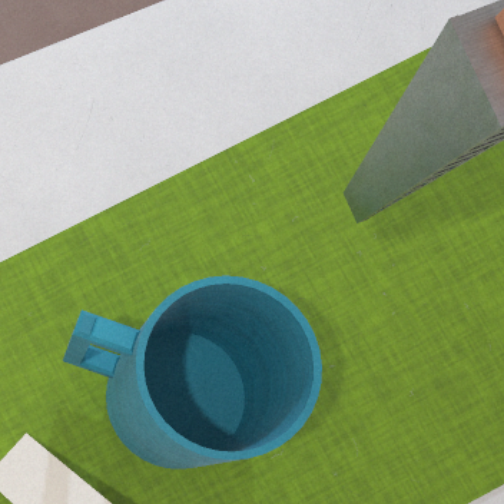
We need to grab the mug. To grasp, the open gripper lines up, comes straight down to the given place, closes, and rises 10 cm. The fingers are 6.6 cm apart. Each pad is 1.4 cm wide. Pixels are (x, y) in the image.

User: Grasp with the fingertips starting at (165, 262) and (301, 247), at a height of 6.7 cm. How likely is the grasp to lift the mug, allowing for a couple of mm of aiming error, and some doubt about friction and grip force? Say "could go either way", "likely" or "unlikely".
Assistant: unlikely
